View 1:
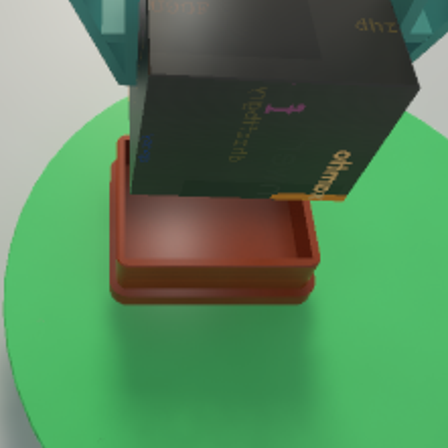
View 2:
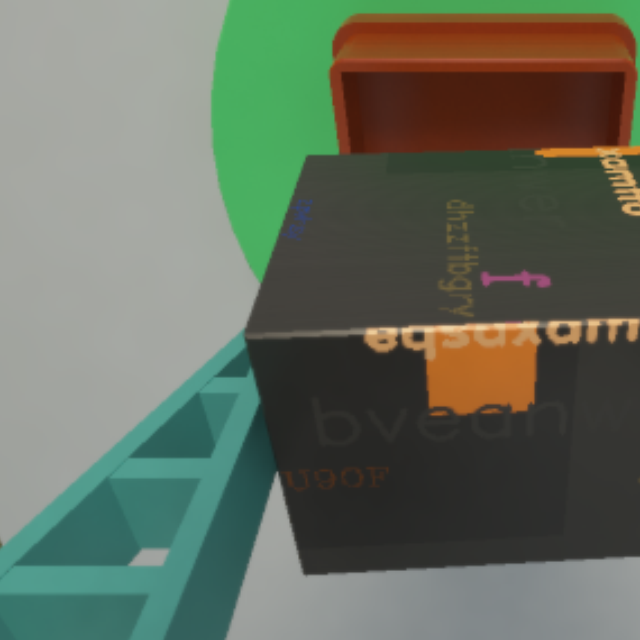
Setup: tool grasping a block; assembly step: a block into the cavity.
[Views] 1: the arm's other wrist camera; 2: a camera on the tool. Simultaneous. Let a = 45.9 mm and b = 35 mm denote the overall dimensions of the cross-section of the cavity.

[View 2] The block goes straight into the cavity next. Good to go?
No. Tilt the block's tail end 4 degrees to the left, pivoting on its leading end. Then slide it straight in.
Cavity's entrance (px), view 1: (213, 195)
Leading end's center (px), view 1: (229, 132)
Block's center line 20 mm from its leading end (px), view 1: (249, 74)
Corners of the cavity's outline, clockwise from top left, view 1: (124, 139), (291, 139), (313, 258), (124, 258)
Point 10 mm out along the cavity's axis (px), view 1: (217, 175)
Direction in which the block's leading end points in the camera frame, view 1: [-0.07, 0.59, 0.80]
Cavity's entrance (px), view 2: (484, 172)
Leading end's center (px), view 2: (483, 261)
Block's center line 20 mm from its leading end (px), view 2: (492, 348)
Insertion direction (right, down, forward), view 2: [0.00, -0.58, 0.81]
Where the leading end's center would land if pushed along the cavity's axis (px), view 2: (485, 173)
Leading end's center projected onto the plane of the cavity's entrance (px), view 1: (214, 196)

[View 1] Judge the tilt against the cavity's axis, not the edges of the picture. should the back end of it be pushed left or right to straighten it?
left

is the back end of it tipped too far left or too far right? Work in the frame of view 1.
right
